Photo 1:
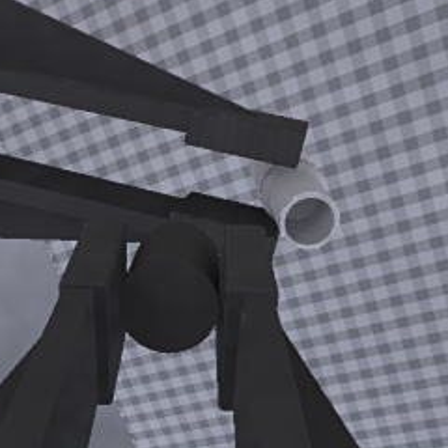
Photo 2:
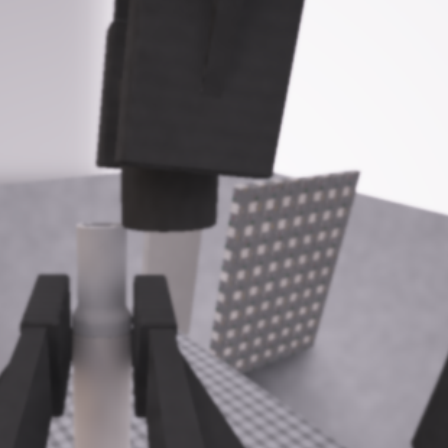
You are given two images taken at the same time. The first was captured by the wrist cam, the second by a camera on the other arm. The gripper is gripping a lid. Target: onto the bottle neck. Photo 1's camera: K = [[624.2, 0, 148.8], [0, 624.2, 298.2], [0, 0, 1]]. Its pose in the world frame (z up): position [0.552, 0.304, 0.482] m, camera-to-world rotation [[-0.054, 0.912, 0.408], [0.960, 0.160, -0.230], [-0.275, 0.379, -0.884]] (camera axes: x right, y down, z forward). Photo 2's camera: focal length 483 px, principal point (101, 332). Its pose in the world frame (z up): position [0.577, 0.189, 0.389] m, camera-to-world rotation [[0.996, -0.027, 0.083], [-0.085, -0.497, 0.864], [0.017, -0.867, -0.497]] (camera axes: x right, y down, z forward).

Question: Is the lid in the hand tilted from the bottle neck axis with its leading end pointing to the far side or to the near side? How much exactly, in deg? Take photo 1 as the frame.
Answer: Far side, 3 degrees

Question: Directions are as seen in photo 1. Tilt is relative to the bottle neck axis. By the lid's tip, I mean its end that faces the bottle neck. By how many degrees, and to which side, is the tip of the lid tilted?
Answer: 2° to the right

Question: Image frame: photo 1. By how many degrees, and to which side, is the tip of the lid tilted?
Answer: 2° to the right

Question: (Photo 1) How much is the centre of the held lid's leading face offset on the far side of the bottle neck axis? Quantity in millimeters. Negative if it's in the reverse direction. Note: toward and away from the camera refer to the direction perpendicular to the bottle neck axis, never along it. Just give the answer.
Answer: 2.1
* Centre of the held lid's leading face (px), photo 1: (177, 263)
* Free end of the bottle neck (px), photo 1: (309, 221)
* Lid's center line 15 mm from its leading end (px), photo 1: (171, 287)
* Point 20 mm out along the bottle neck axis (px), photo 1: (327, 254)
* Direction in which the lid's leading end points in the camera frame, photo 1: [0.11, -0.36, 0.92]
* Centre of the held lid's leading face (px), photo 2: (168, 225)
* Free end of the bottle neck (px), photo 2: (101, 224)
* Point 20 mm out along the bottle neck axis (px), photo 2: (101, 135)
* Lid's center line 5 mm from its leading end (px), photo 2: (168, 197)
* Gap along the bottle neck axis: 2.3 mm
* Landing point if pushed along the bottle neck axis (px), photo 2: (168, 237)
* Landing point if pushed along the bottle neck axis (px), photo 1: (177, 259)
